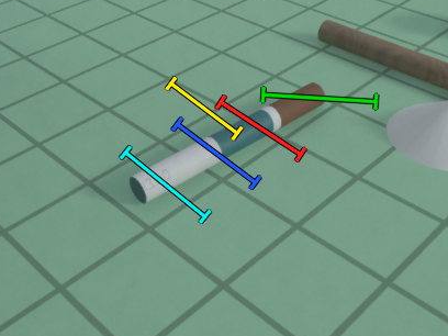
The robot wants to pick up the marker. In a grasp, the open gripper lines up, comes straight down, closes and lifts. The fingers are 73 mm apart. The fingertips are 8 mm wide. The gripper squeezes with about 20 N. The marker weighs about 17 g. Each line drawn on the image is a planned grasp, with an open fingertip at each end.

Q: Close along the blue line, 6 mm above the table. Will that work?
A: Yes
